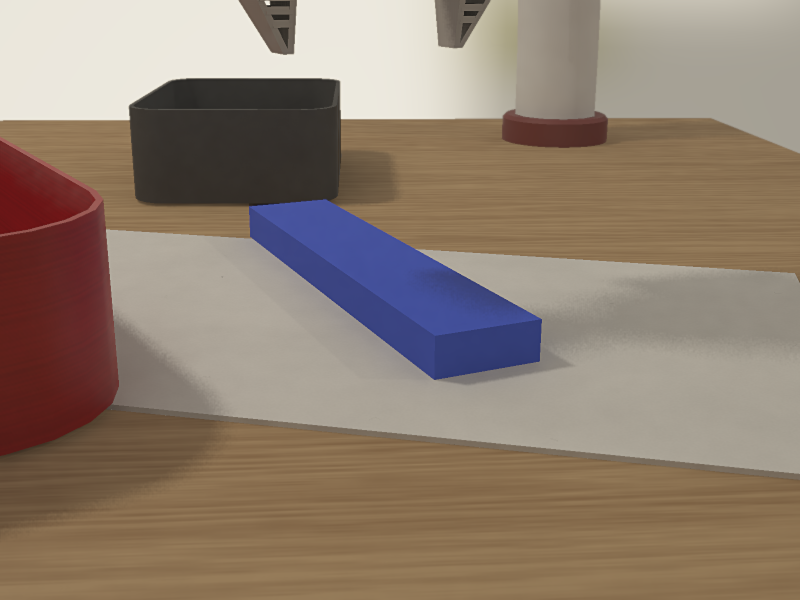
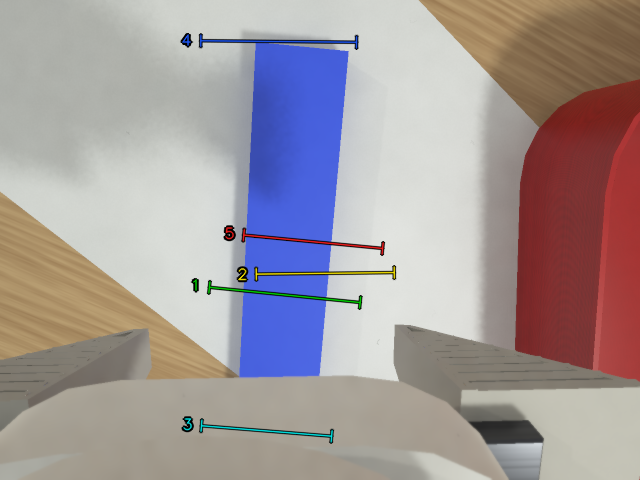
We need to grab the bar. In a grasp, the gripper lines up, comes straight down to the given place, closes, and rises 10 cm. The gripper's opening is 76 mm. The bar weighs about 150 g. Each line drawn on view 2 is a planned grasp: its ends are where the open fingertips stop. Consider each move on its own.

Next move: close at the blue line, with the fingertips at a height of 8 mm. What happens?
It's held firmly, and lifts cleanly.

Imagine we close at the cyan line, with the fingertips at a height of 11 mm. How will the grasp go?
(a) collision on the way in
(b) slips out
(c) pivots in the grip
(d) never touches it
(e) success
e

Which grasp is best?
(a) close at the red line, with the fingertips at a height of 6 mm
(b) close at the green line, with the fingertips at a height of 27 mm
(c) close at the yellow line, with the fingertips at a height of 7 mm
(a)
